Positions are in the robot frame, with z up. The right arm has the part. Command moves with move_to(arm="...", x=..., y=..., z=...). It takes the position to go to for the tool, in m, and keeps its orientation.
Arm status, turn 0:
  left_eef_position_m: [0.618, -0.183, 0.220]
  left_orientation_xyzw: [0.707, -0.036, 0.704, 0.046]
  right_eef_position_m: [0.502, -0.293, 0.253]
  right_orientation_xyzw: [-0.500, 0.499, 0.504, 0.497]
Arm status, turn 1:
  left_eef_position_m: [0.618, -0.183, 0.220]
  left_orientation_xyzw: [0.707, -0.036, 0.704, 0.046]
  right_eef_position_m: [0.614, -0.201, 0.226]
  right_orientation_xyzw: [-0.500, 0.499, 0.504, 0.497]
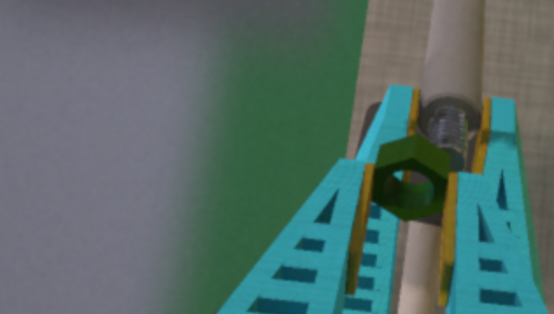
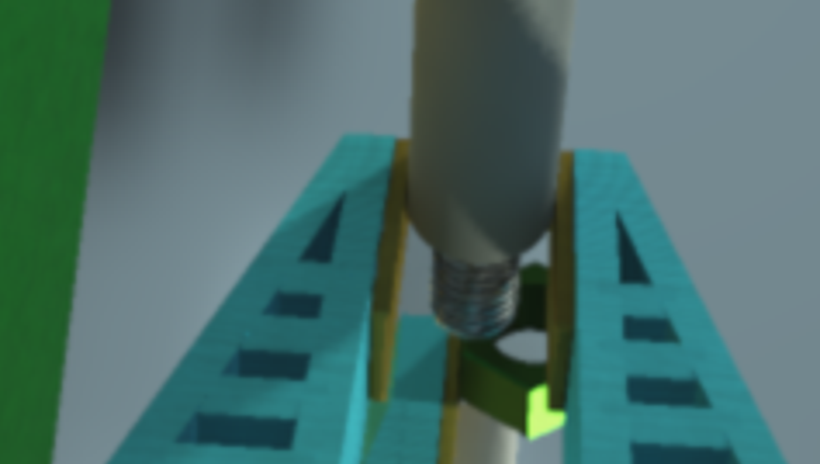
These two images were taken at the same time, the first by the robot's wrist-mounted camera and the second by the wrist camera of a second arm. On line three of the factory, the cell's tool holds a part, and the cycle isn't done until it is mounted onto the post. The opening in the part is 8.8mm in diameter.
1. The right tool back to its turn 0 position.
move_to(arm="right", x=0.502, y=-0.293, z=0.253)
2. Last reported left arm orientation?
[0.707, -0.036, 0.704, 0.046]
